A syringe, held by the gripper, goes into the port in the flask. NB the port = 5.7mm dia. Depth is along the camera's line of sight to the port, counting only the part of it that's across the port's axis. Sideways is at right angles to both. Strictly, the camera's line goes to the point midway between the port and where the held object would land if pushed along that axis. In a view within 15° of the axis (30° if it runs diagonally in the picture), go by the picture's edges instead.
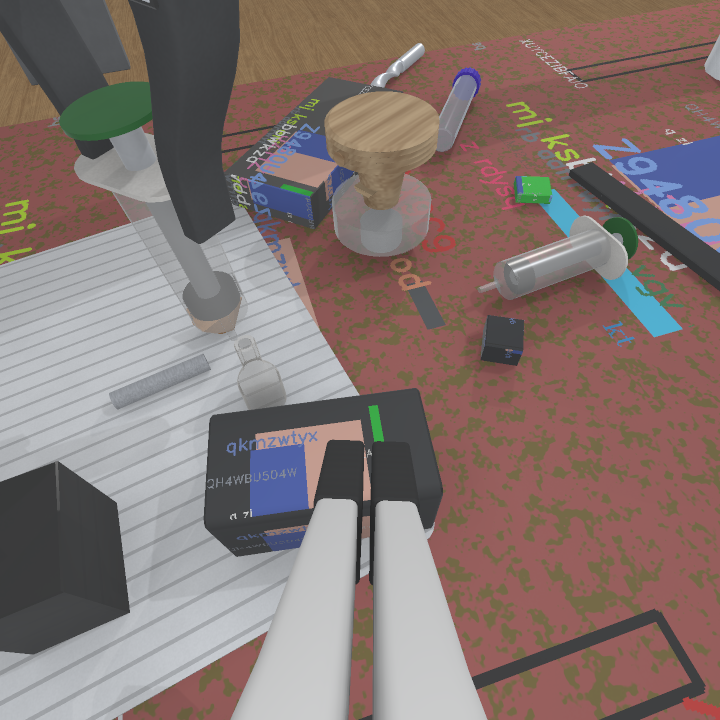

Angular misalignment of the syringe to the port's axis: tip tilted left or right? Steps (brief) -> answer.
Tip at (234, 338)
50 mm back along its center line: (184, 243)
If it were straight, that would be at (194, 243)
The difference has a component of 10.3 px left
At about 3.16 px/mm, that's 10.3 / 3.16 = 3.3 mm
Its top leans asin(3.3 / 50) = 4° that way, so its tip points right
=> Right
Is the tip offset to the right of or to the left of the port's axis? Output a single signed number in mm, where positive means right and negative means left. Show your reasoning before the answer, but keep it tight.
Tip at (234, 338), port at (244, 343)
Gap along the axis ≈ 3.1 mm
Pushed straight in, it lands at (236, 342)
Its miss has a component of 7.6 px left
Scale that way ≈ 2.44 px/mm
Offset = 7.6 / 2.44 = 3.1 mm
=> -3.1
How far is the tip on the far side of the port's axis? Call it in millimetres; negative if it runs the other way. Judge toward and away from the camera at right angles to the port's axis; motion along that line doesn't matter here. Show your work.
Tip at (234, 338), port at (244, 343)
Gap along the axis ≈ 3.1 mm
Pushed straight in, it lands at (236, 342)
Its miss has a component of 3.5 px to the far side
Scale that way ≈ 1.82 px/mm
Offset = 3.5 / 1.82 = 1.9 mm
=> 1.9
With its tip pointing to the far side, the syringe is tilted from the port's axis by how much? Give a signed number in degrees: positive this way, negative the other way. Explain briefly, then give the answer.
If it were straight, the syringe would be seen about 42° from end-on
It's seen about 44° from end-on
Its top leans 44 - 42 = 2° to the far side, so its tip points to the near side
=> -2
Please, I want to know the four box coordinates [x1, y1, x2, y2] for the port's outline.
[237, 338, 251, 348]
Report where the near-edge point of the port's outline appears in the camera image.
(246, 348)
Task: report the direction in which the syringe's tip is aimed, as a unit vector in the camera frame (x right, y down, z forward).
[0.11, 0.57, 0.81]
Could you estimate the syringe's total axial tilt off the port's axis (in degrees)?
4
